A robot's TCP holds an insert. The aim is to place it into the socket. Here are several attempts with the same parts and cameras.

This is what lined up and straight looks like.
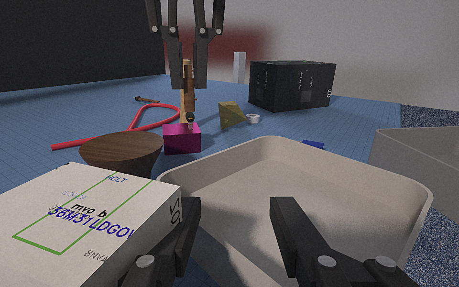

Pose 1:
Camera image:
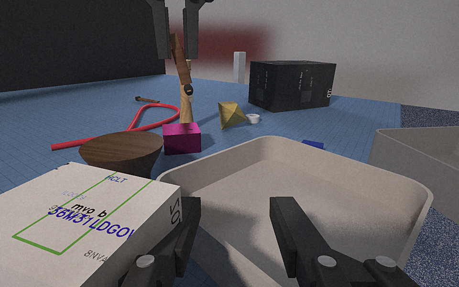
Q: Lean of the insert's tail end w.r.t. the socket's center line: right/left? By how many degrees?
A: Left, 13.6 degrees

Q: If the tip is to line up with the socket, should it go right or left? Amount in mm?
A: Left, 3 mm

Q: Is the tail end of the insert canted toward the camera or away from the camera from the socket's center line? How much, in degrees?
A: Toward, 0.8 degrees
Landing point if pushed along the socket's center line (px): [193, 129]
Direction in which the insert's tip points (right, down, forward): [0.21, 0.88, 0.42]

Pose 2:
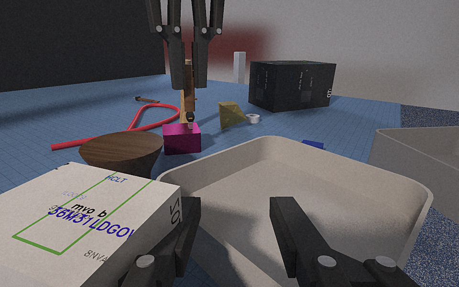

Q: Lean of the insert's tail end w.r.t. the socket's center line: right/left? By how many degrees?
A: Right, 0.2 degrees

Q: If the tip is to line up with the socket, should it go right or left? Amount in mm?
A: 0 mm

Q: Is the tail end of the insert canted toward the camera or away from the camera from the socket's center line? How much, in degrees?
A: Toward, 1.9 degrees
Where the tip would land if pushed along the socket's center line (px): [190, 129]
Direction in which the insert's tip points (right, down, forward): [-0.03, 0.91, 0.41]

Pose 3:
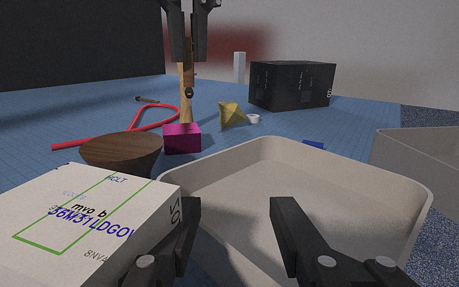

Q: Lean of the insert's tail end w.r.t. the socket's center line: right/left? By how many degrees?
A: Right, 1.1 degrees

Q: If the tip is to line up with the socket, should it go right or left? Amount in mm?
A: 0 mm

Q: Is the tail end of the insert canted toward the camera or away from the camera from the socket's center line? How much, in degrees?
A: Away, 0.2 degrees
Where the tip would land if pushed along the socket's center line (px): [190, 129]
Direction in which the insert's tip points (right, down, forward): [-0.04, 0.93, 0.38]

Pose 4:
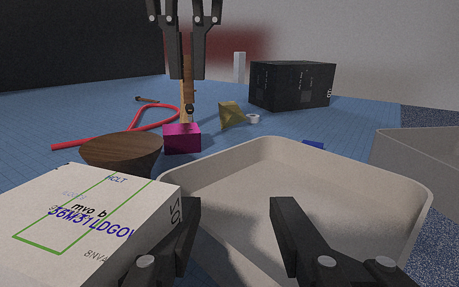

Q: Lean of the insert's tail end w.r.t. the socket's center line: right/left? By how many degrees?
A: Left, 0.6 degrees

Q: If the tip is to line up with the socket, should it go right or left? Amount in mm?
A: 0 mm

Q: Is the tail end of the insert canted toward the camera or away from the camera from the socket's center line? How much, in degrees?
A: Toward, 0.2 degrees
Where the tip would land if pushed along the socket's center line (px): [190, 129]
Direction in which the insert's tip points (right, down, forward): [-0.01, 0.92, 0.39]

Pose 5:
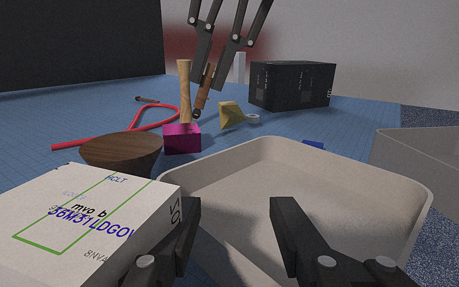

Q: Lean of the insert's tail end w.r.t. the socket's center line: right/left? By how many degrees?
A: Right, 18.2 degrees

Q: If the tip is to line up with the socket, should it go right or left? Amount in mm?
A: Left, 3 mm

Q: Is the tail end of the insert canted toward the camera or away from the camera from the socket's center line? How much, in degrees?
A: Away, 1.2 degrees
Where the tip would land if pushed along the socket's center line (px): [192, 129]
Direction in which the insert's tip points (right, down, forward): [-0.33, 0.90, 0.30]

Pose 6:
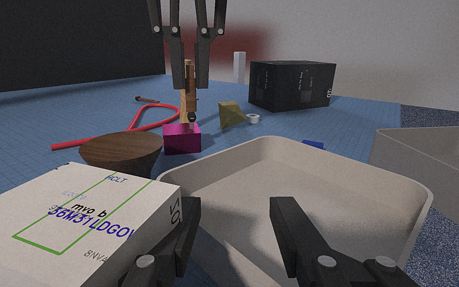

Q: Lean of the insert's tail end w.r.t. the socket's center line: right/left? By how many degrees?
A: Right, 0.2 degrees

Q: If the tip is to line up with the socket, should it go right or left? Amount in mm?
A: Left, 2 mm

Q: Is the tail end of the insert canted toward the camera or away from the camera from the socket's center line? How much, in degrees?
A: Toward, 0.2 degrees
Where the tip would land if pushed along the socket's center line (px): [192, 129]
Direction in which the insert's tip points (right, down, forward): [-0.03, 0.92, 0.39]
